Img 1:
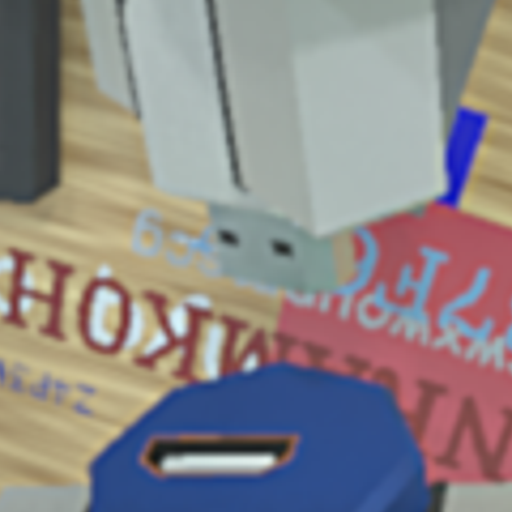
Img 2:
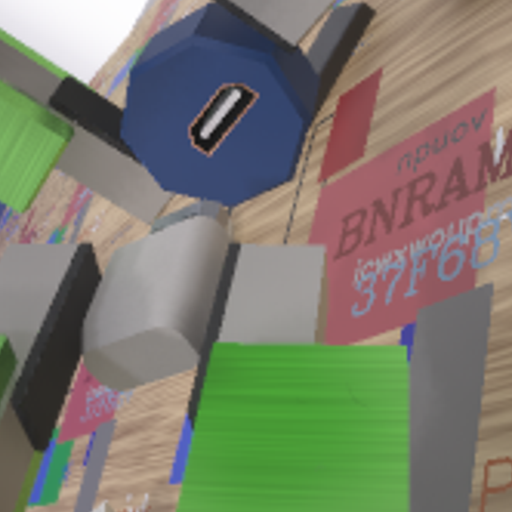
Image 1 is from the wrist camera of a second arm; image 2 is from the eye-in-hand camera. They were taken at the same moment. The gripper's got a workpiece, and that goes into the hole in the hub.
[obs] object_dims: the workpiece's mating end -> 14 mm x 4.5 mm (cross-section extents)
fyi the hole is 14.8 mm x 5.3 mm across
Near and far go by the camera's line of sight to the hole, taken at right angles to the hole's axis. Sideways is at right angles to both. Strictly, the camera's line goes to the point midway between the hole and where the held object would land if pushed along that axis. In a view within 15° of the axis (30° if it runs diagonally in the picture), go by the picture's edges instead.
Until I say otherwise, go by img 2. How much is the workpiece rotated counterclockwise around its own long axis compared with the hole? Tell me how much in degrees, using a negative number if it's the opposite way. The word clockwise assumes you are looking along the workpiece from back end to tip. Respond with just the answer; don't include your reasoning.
-25
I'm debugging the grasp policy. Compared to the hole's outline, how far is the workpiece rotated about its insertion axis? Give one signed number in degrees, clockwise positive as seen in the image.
25°
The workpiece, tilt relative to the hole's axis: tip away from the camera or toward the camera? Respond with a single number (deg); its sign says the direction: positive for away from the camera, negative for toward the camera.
0
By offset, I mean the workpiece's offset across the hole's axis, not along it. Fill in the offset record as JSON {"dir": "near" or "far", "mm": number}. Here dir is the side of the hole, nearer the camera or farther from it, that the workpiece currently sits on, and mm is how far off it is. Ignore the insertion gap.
{"dir": "far", "mm": 9}
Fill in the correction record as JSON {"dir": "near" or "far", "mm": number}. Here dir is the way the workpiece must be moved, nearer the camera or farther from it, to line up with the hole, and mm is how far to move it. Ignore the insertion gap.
{"dir": "near", "mm": 9}
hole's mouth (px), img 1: [215, 454]
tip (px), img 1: [278, 275]
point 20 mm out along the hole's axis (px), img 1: [171, 271]
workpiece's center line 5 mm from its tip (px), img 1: [270, 224]
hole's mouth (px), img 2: [219, 116]
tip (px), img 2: [186, 219]
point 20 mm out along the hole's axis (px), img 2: [194, 183]
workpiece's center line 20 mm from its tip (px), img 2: [157, 305]
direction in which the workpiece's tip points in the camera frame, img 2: [0.00, -0.64, 0.77]
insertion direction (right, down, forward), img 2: [0.00, -0.64, 0.77]
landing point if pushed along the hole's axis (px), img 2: [207, 160]
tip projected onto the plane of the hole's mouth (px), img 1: [307, 433]
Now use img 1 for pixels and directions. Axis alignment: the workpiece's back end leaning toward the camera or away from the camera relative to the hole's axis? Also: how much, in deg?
0 degrees
